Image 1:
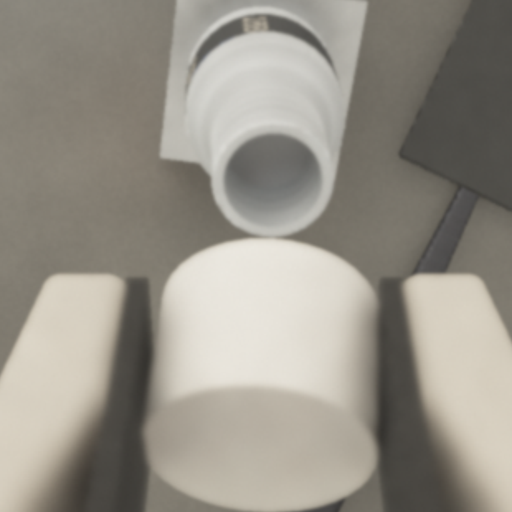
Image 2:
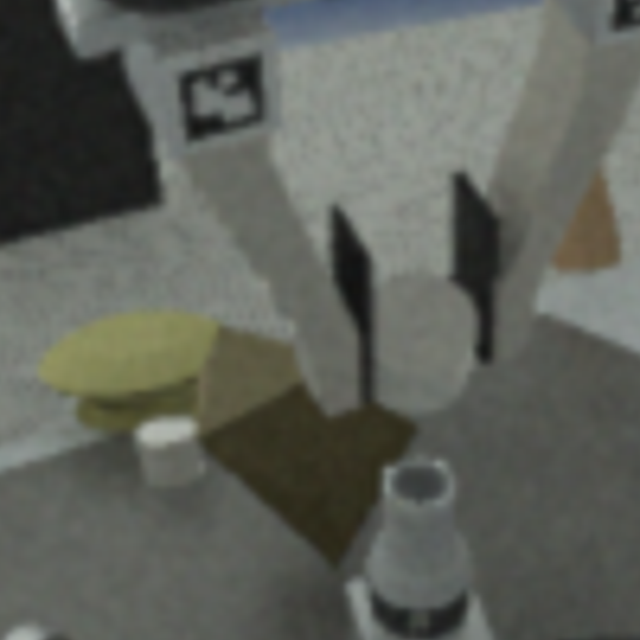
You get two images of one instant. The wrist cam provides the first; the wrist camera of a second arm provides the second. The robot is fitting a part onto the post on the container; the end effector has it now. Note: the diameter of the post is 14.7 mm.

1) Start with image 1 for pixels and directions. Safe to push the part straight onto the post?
Not yet. Swing the part's rear end 8° right and 23° to the near side, pivoting on its leading end. Move the part 1.8 mm right. Then slide it straight on.
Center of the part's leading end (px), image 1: [270, 310]
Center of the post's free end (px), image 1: [273, 181]
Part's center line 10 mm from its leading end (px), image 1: [263, 394]
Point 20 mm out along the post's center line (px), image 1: [281, 248]
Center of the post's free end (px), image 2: [420, 482]
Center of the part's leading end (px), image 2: [413, 363]
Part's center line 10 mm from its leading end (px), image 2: [416, 339]
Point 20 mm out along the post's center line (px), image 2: [420, 410]
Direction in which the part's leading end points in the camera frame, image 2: [-0.01, 0.41, 0.91]
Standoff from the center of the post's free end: 33.2 mm
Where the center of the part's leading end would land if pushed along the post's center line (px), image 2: [413, 487]
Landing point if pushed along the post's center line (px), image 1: [258, 187]

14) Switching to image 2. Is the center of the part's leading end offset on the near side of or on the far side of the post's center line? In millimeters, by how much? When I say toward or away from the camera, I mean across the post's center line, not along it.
Near side, 1.4 mm

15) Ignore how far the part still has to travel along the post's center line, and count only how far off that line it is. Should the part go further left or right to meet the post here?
right

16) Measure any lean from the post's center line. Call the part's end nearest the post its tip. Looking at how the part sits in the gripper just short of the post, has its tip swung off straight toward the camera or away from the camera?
Its tip has swung 25° away from the camera.

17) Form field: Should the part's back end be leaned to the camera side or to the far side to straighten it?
The back end should be leaned 25° to the far side.
